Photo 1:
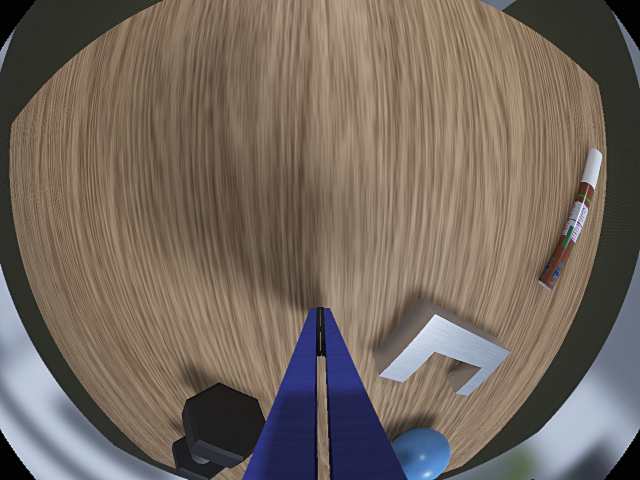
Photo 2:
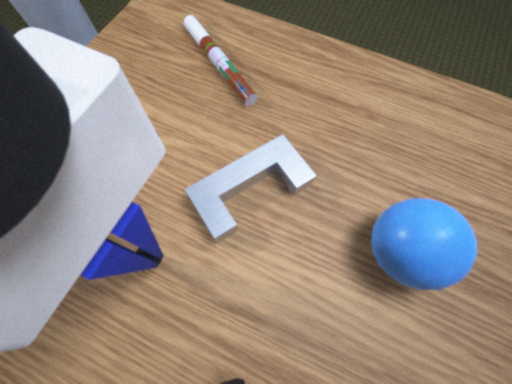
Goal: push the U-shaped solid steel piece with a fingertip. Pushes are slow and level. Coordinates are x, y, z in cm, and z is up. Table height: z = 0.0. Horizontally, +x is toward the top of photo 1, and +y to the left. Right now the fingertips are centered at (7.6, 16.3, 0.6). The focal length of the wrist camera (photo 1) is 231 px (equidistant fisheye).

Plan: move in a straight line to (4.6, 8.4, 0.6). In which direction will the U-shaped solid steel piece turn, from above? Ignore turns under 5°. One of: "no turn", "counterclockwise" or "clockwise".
no turn

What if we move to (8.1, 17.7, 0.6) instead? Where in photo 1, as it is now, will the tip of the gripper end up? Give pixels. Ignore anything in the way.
(294, 307)
